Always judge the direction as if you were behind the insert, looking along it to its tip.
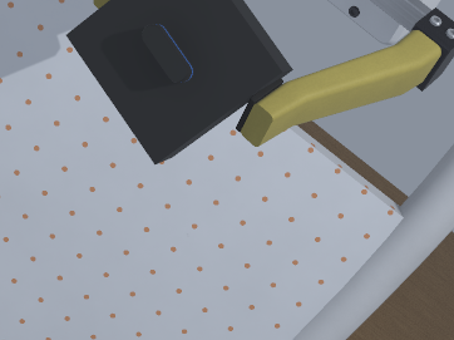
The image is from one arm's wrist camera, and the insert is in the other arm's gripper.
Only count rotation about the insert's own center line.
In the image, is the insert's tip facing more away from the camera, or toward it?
toward
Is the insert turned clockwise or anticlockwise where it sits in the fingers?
anticlockwise
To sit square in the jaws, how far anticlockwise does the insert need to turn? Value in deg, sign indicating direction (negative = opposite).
-16
